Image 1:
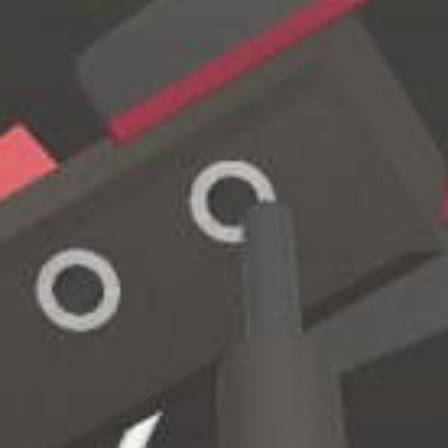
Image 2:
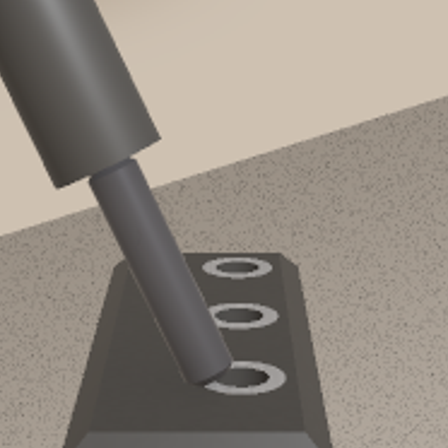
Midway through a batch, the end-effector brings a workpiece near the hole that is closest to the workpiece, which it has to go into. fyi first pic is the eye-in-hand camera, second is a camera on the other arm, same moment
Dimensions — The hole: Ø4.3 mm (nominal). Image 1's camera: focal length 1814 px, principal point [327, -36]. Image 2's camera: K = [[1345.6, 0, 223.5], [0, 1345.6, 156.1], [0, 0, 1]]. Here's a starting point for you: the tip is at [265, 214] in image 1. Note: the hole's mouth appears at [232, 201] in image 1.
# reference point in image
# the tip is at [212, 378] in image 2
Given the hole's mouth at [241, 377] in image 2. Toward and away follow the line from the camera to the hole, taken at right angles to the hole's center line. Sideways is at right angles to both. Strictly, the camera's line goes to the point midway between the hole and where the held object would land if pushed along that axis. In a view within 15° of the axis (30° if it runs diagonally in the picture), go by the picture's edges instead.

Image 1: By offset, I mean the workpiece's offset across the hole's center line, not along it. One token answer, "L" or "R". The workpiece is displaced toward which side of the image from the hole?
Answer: R
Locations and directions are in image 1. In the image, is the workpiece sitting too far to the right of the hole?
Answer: Yes
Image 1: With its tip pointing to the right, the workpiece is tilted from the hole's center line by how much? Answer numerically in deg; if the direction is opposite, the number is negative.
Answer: -16
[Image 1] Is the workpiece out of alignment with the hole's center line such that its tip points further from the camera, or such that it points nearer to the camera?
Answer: Nearer
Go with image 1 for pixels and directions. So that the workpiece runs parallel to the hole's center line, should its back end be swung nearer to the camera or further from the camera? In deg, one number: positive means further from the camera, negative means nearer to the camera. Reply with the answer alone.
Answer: -21
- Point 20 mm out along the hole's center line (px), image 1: [199, 274]
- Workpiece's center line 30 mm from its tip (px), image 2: [37, 17]
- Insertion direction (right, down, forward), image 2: [0.00, 0.98, 0.20]
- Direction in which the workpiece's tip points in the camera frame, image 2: [0.43, 0.90, 0.08]
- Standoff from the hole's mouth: 0.7 mm
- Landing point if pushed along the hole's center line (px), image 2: [212, 386]
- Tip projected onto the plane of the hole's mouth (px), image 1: [266, 212]
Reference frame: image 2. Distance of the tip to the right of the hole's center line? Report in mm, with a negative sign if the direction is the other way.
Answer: -2.2
